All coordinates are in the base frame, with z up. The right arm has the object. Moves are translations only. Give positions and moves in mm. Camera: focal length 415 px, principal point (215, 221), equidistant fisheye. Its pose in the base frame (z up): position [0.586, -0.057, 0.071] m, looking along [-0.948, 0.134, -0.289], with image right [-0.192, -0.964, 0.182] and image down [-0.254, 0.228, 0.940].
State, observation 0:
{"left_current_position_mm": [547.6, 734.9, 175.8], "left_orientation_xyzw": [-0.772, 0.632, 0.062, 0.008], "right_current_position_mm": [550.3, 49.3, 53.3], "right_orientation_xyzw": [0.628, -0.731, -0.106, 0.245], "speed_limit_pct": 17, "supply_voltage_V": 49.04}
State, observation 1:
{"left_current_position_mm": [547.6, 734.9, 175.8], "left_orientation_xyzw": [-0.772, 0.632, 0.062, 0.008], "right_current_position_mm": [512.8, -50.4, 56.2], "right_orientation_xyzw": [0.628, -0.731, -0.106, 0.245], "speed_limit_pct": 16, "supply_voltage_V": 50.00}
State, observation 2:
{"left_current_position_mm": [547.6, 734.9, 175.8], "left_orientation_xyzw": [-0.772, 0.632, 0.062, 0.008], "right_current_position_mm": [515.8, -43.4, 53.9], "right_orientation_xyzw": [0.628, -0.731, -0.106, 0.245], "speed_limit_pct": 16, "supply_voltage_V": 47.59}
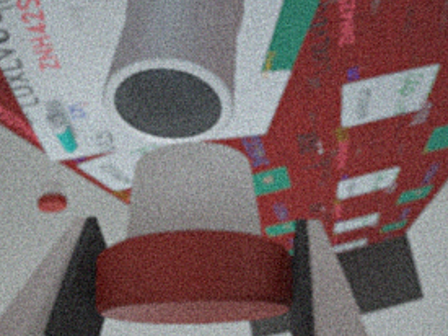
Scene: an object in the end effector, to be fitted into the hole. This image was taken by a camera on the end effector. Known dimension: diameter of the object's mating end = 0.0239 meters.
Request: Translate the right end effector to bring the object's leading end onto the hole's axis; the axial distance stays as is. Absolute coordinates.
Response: [512.3, -34.9, 52.7]
